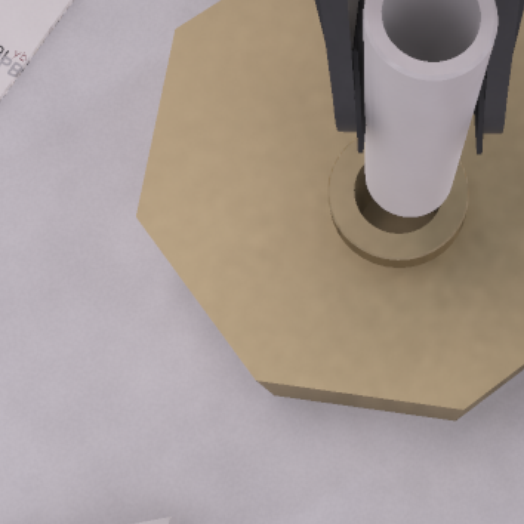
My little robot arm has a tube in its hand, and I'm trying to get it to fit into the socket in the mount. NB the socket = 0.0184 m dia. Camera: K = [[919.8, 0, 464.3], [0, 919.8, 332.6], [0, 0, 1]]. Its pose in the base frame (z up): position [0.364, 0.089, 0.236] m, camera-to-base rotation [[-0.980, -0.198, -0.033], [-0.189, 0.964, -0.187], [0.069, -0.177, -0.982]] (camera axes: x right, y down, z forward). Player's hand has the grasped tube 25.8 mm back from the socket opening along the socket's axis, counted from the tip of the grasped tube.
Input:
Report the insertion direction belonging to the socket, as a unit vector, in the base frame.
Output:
[0.00, 0.00, -1.00]
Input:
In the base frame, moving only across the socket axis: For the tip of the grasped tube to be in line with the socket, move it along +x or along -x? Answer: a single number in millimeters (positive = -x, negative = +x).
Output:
-3.1
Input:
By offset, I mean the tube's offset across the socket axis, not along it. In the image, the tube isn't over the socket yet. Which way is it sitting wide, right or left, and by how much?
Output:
Right, 2.0 mm
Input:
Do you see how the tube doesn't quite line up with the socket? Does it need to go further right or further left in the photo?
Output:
It needs to go further left.
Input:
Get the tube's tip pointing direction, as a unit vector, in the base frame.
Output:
[0.04, -0.02, -1.00]
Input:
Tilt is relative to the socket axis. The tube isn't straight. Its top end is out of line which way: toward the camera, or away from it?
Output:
toward
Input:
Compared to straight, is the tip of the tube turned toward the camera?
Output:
No
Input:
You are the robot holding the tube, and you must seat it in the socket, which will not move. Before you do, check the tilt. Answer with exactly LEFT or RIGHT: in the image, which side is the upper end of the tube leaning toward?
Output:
RIGHT
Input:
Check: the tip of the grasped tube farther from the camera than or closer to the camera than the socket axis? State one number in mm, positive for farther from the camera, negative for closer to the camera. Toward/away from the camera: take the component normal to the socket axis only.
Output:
-5.7
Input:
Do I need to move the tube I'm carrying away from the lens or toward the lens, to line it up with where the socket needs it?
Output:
I need to move it away from the lens.
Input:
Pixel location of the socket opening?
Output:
(398, 191)
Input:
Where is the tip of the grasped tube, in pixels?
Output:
(409, 174)
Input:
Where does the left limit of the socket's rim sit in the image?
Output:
(354, 190)
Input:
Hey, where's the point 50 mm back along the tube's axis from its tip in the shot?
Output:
(426, 48)
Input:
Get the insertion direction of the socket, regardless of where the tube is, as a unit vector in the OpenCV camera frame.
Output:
[-0.07, 0.18, 0.98]
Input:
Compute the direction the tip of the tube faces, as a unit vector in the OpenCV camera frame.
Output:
[-0.10, 0.15, 0.98]
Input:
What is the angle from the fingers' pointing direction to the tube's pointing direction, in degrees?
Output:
37 degrees
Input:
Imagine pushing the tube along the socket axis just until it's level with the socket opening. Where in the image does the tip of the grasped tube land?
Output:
(408, 217)
